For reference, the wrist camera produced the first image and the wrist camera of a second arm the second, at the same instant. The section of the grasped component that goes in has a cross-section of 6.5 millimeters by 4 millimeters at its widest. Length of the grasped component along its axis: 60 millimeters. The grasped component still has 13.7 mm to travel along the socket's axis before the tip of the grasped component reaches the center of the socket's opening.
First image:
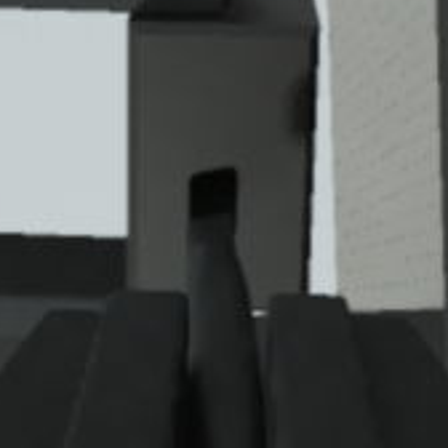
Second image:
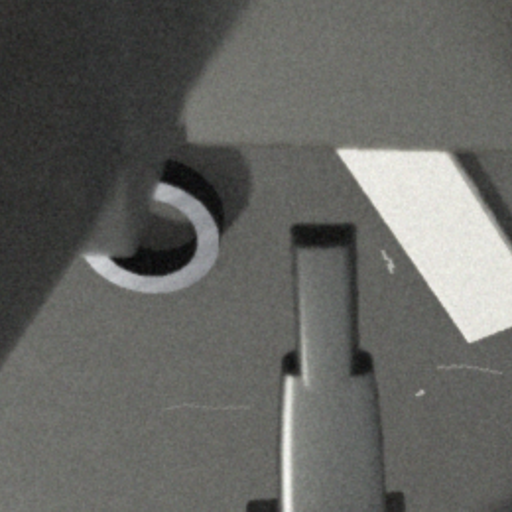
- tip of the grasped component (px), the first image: (208, 247)
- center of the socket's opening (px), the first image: (213, 201)
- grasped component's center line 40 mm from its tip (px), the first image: (221, 400)
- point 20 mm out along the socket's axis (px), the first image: (209, 266)
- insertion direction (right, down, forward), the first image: [0.02, -0.38, 0.92]
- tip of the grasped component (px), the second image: (322, 235)
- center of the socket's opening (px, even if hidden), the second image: (327, 107)
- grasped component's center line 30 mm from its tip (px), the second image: (331, 472)
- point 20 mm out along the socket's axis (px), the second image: (324, 289)
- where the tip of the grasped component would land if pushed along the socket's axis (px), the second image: (324, 108)
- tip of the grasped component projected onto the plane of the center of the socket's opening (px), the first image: (211, 204)
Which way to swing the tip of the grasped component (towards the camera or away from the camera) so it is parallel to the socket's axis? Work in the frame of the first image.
towards
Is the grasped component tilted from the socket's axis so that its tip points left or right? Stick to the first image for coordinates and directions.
left
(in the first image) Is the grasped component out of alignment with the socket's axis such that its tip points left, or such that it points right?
left
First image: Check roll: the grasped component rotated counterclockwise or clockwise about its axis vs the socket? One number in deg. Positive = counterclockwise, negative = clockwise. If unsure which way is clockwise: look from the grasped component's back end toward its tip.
0
